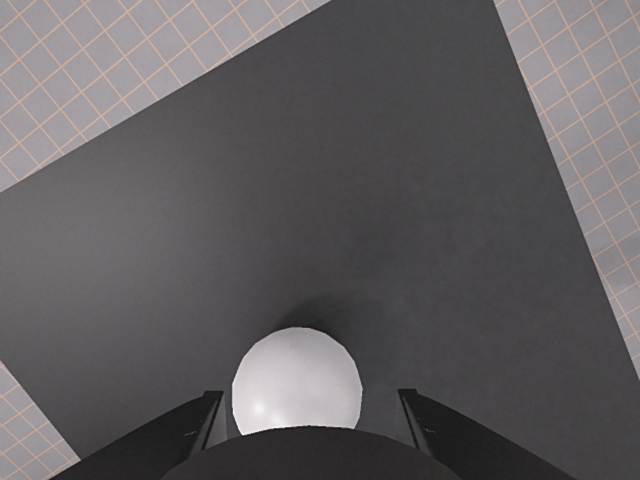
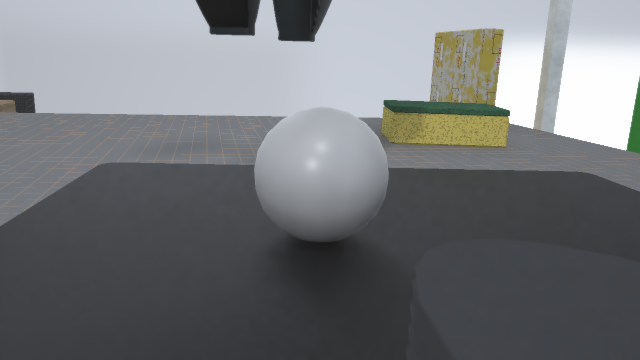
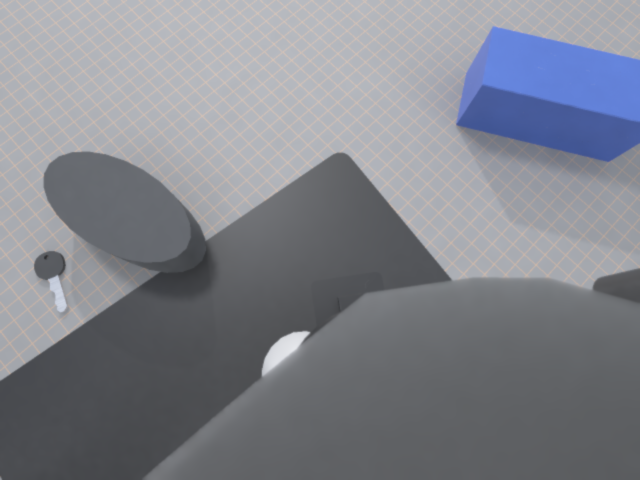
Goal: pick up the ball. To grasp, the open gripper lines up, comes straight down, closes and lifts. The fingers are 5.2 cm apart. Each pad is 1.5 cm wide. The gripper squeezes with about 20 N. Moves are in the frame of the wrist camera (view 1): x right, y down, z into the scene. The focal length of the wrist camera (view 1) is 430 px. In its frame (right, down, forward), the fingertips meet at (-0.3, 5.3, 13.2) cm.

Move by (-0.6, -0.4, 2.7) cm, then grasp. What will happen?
The fingers miss it, and close on air.

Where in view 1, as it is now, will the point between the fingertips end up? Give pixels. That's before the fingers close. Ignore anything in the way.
(296, 373)
